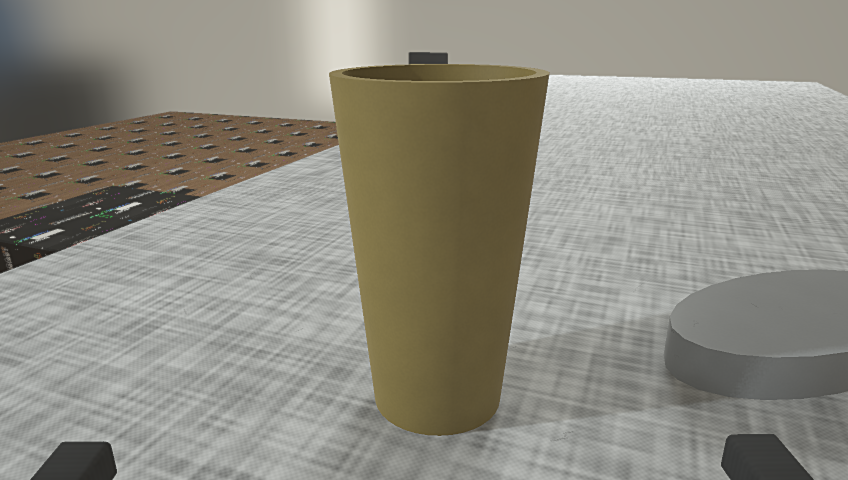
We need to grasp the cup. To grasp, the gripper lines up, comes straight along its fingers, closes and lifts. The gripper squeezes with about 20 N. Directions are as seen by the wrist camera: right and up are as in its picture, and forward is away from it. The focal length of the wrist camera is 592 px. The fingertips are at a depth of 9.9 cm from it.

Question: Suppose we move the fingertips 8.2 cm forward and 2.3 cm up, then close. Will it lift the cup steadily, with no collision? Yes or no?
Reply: Yes

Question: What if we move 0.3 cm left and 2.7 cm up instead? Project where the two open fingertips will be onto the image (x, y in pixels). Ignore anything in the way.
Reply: (98, 294) and (704, 289)

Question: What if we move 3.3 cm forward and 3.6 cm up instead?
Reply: (192, 239) and (648, 235)
